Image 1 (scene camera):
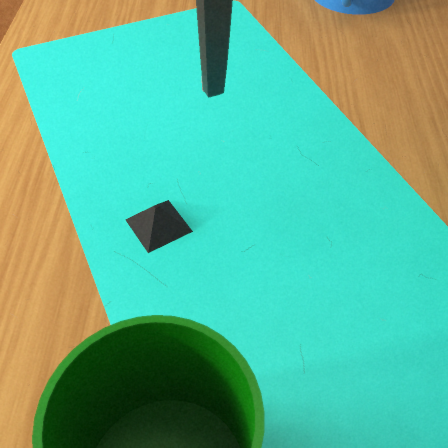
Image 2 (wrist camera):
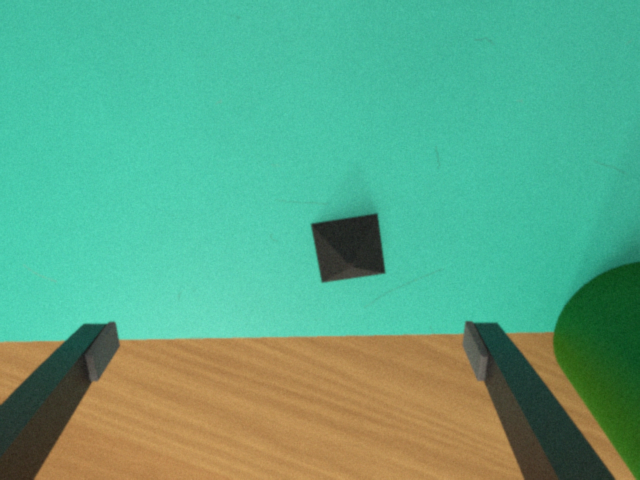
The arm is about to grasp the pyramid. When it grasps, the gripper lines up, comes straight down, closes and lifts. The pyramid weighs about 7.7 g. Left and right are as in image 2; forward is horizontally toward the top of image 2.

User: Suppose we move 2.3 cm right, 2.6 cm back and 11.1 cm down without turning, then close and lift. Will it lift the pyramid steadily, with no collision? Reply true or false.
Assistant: false
